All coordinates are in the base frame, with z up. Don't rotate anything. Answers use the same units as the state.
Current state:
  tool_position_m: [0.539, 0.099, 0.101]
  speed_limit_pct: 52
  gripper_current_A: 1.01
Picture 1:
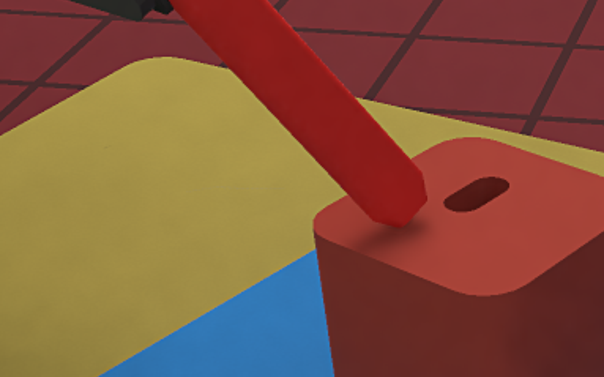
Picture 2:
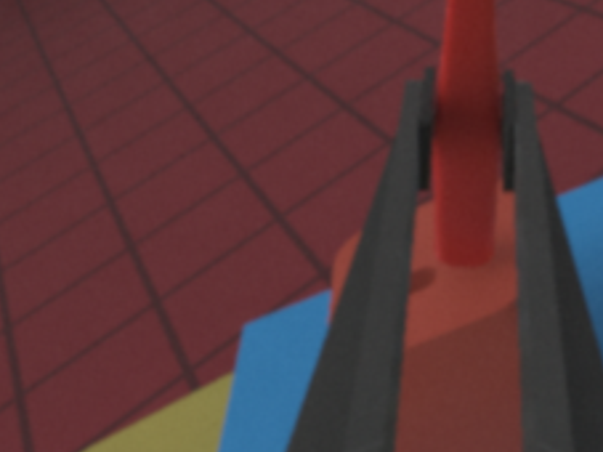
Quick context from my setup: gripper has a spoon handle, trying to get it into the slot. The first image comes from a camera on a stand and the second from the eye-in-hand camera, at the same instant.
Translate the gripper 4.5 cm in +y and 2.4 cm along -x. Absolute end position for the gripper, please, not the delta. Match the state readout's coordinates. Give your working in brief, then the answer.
Now at [0.539, 0.099, 0.101]
Move by [-0.024, 0.045, 0.000]
x: 0.539 - 0.024 = 0.515
y: 0.099 + 0.045 = 0.144
z: 0.101 + 0.000 = 0.101
So: [0.515, 0.144, 0.101]
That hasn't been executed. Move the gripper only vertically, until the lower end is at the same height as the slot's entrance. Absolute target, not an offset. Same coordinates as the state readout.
[0.539, 0.099, 0.099]
